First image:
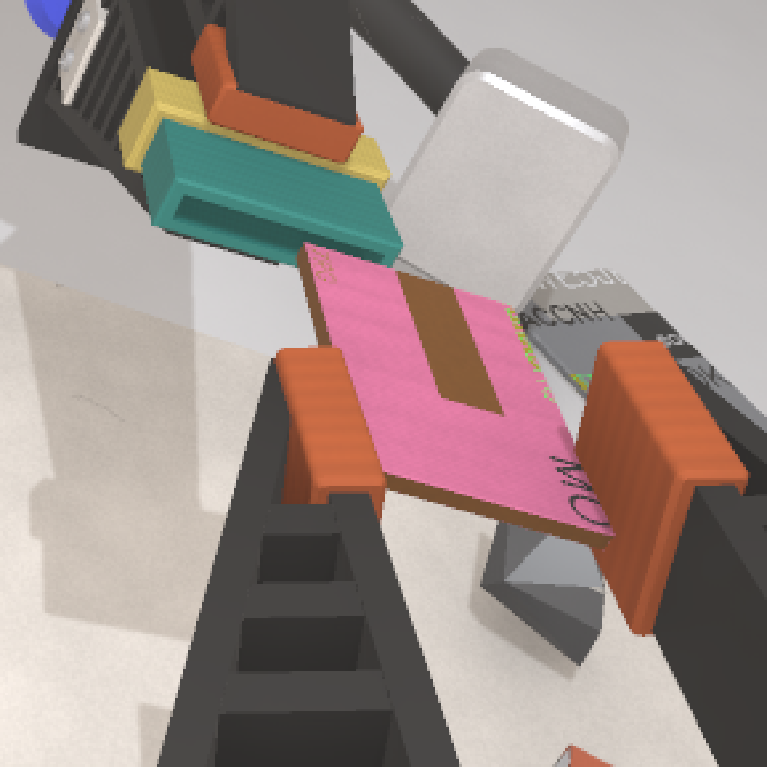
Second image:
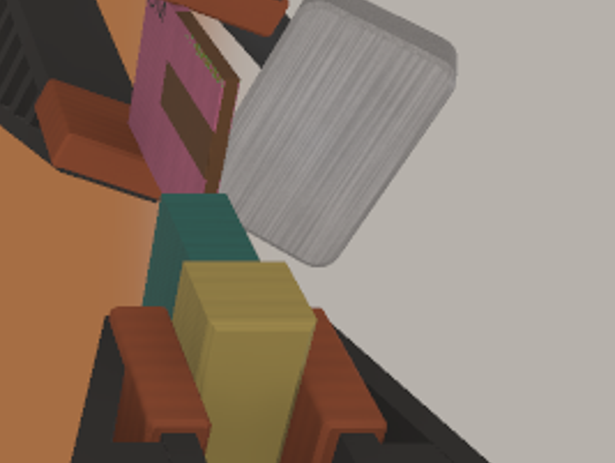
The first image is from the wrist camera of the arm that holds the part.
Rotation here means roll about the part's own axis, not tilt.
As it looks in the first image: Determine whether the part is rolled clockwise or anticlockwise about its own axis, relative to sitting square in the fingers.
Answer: Clockwise
